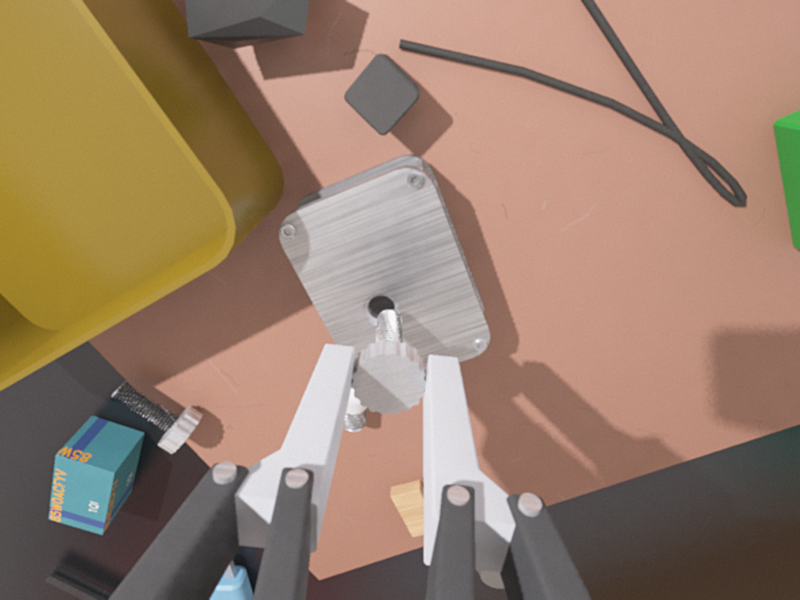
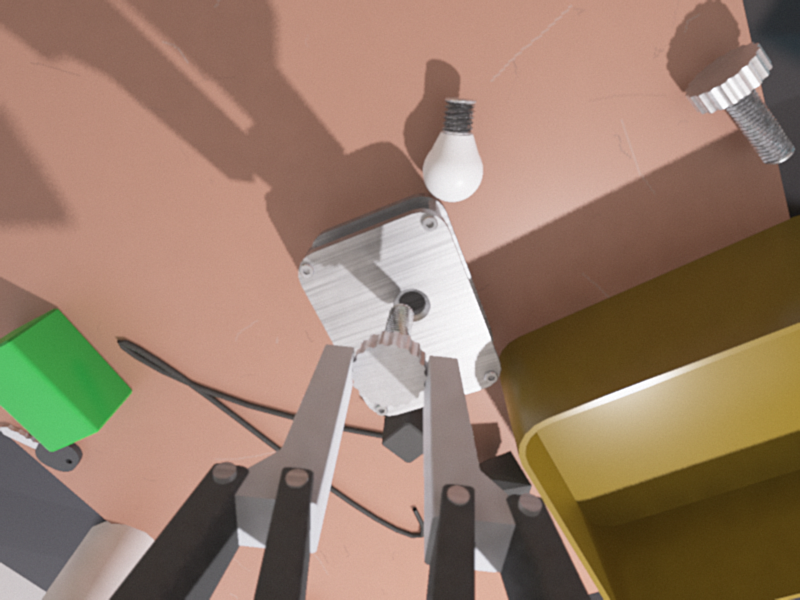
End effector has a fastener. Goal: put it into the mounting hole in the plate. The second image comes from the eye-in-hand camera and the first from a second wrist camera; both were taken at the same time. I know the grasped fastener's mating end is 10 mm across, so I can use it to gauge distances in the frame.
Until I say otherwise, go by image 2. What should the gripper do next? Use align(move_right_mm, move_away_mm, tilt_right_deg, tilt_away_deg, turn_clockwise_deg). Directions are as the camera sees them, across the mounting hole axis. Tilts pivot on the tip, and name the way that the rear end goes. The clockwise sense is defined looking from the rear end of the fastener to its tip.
align(4.0, 0.0, 3, 0, 0)
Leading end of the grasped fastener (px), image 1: [389, 320]
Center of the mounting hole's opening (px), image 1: [381, 310]
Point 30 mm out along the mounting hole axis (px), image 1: [374, 350]
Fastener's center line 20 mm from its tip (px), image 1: [389, 348]
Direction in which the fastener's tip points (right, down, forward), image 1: [-0.01, -0.45, 0.89]
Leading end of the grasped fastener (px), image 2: [401, 314]
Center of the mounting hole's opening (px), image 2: [411, 305]
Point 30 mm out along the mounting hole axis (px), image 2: [410, 345]
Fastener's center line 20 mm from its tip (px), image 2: [395, 341]
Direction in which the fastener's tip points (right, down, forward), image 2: [0.10, -0.44, 0.89]
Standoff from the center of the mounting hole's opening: 8.0 mm
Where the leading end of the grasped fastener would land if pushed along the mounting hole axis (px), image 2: [402, 305]
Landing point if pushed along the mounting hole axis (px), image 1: [390, 310]
